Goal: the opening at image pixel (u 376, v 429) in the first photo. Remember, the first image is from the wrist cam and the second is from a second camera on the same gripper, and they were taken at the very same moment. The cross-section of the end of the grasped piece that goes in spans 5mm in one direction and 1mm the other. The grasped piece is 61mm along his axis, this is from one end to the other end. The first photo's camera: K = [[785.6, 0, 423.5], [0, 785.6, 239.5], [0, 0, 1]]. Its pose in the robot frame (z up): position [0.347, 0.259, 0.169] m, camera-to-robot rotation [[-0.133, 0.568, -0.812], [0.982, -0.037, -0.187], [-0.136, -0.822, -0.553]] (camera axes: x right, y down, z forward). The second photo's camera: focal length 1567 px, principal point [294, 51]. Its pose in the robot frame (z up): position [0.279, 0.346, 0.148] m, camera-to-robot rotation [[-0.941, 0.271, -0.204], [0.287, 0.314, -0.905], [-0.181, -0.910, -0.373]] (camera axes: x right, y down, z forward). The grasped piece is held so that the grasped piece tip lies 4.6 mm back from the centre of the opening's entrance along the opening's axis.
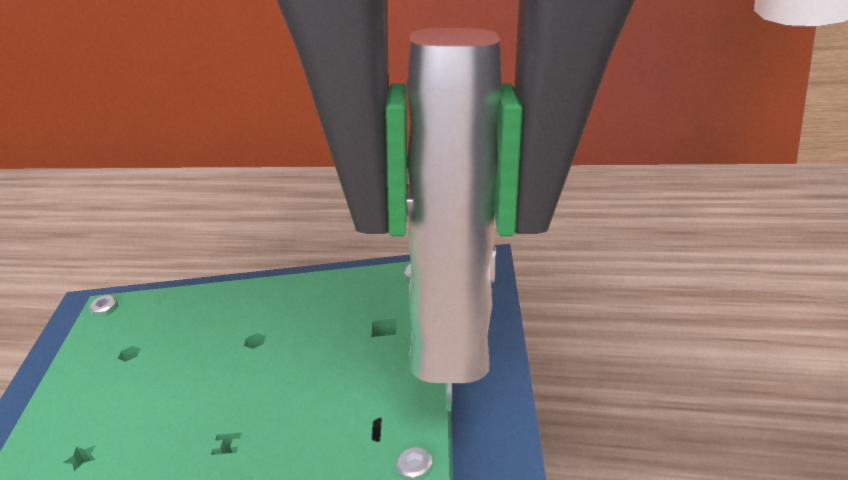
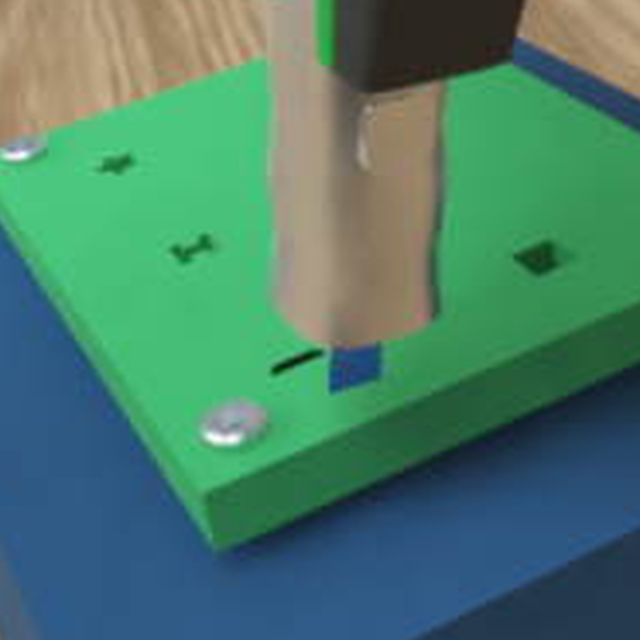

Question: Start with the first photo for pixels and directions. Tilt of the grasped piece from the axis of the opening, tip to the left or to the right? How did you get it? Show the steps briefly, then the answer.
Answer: Tip at [448, 402]
50 mm back along its center line: [453, 114]
If it were straight, that would be at [403, 136]
The difference has a component of 56.8 px to the right
At about 7.31 px/mm, that's 56.8 / 7.31 = 7.8 mm
Its top leans asin(7.8 / 50) = 9° that way, so its tip points to the left
So: left
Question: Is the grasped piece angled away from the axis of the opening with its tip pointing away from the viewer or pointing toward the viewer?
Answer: toward
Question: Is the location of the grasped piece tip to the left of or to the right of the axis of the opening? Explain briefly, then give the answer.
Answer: Tip at [448, 402], opening at [376, 429]
Gap along the axis ≈ 4.6 mm
Pushed straight in, it lands at [451, 421]
Its miss has a component of 74.9 px to the right
Scale that way ≈ 5.84 px/mm
Offset = 74.9 / 5.84 = 12.8 mm
So: right
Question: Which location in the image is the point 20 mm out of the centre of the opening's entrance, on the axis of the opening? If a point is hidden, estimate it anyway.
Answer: [355, 342]
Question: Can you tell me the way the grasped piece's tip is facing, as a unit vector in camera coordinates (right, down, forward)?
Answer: [0.00, 0.90, 0.44]
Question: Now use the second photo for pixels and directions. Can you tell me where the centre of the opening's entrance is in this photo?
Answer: [296, 361]
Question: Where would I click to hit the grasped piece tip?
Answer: [352, 383]
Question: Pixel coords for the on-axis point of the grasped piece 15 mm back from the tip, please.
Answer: [356, 230]
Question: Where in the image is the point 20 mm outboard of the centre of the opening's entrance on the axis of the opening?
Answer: [255, 168]
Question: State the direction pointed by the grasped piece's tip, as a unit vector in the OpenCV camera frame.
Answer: [0.00, 0.90, 0.44]
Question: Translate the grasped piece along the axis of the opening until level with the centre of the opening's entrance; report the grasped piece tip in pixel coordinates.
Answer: [362, 428]
